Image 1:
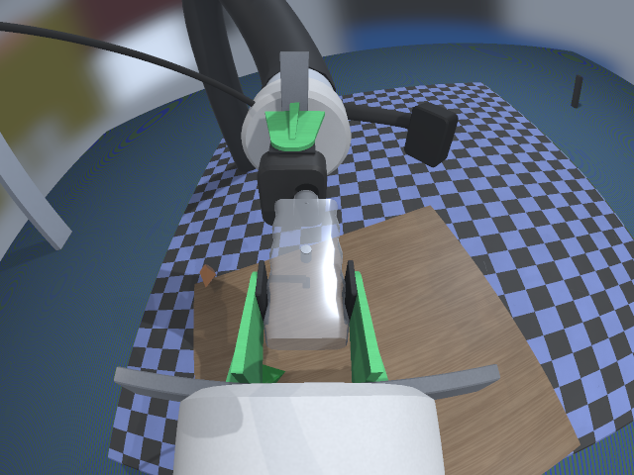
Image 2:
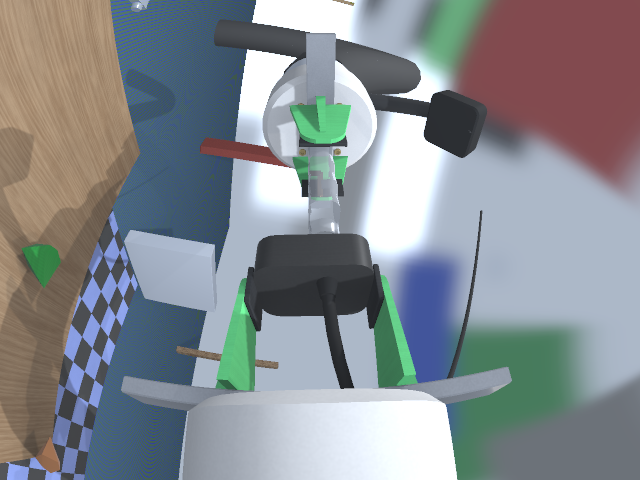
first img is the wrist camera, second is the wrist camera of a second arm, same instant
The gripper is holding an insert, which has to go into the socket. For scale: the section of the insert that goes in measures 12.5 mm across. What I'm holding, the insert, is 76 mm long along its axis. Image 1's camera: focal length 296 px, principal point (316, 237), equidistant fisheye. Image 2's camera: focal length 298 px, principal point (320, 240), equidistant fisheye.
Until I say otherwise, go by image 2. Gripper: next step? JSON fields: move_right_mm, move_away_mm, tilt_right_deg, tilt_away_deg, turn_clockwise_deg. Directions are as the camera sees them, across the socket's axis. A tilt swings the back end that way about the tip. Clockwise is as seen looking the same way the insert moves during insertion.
{"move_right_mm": 0.0, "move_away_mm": -0.3, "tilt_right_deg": 0, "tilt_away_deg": 0, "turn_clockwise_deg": 0}
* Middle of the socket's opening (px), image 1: (306, 193)
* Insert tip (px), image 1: (306, 199)
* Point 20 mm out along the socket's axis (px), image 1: (306, 220)
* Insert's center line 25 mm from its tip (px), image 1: (306, 235)
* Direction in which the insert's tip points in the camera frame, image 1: [-0.03, -0.74, 0.67]
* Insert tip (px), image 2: (324, 241)
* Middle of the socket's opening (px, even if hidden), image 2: (325, 249)
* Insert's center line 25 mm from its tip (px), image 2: (322, 201)
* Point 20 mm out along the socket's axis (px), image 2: (323, 214)
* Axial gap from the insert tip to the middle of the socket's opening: 4.3 mm
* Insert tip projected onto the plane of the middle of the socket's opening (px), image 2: (325, 249)
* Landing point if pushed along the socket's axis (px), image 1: (306, 193)

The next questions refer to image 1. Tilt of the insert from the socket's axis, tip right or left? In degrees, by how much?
0°

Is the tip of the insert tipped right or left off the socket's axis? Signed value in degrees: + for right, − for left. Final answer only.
0
